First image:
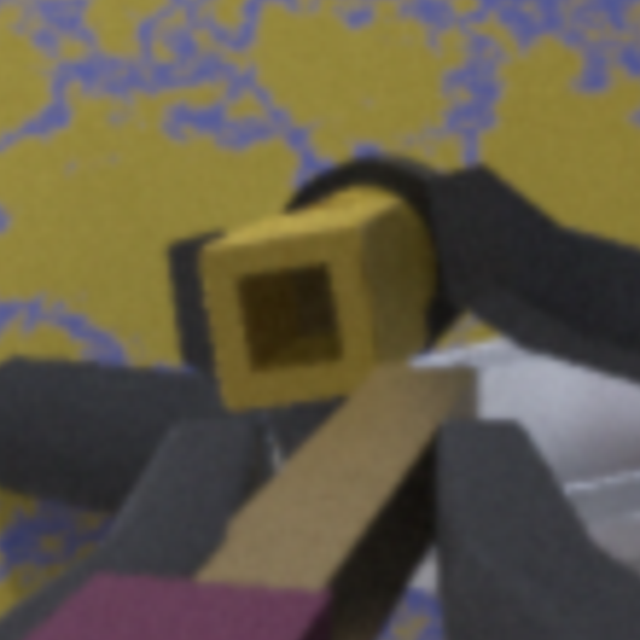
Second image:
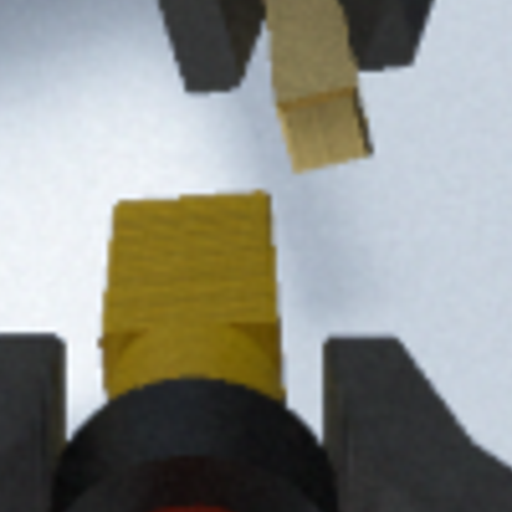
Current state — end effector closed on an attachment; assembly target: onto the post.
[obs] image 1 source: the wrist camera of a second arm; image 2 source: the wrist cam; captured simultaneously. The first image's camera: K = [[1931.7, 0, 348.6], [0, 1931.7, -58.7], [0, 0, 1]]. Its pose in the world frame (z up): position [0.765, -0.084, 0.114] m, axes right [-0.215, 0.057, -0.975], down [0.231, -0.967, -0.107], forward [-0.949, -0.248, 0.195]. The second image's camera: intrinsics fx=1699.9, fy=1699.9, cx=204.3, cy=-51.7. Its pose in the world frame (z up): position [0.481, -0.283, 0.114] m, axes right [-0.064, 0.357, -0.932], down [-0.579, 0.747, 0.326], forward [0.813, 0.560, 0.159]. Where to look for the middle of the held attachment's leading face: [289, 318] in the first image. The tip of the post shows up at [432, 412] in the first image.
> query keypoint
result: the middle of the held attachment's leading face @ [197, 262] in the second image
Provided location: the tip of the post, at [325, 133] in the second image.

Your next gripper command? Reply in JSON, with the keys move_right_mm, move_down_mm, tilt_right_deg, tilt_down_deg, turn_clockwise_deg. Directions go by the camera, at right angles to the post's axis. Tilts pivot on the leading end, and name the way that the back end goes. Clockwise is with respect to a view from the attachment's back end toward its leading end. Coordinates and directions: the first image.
{"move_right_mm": 15.3, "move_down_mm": 6.1, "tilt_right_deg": 0, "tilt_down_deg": -1, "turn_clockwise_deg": -11}
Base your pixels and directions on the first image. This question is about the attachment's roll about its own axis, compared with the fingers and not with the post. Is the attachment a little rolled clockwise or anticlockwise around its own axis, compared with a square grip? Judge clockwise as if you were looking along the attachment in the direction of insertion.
Anticlockwise
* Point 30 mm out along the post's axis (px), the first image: [484, 343]
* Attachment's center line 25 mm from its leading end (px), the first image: [348, 278]
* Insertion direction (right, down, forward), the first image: [-0.22, 0.00, -0.98]
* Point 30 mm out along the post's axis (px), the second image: [349, 302]
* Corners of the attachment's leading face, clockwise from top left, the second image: [110, 199], [270, 187], [280, 324], [126, 334]
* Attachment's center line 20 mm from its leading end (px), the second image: [195, 383]
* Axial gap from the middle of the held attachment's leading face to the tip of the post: 8.6 mm
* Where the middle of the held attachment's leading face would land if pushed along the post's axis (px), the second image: [197, 216]
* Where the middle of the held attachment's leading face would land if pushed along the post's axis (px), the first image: [265, 336]
